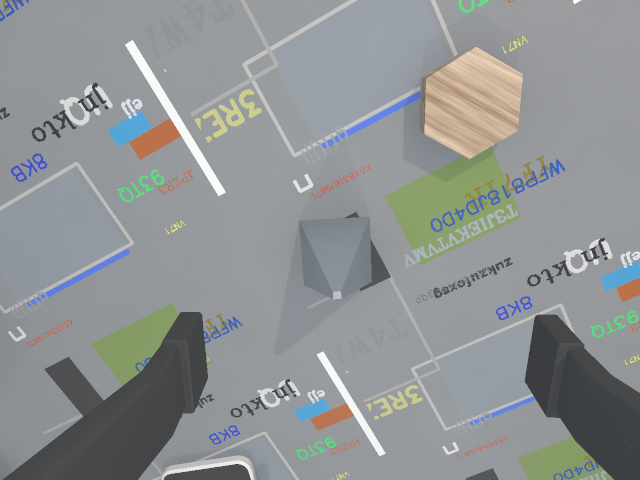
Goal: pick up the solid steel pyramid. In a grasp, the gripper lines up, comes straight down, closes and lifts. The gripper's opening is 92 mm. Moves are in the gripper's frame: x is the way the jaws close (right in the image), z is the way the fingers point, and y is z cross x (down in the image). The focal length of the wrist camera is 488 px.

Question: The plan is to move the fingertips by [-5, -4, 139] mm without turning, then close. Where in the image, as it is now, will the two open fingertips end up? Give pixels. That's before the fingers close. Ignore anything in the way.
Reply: [256, 206] and [423, 206]

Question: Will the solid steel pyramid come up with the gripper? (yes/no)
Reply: no

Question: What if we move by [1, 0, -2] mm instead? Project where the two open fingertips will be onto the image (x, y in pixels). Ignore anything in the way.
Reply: [207, 350] and [536, 353]

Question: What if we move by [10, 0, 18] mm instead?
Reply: [250, 316] and [540, 318]

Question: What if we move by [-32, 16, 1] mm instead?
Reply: [105, 388] and [411, 391]

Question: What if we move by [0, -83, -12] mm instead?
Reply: [159, 29] and [606, 26]

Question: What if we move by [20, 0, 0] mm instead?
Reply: [274, 346] and [599, 349]
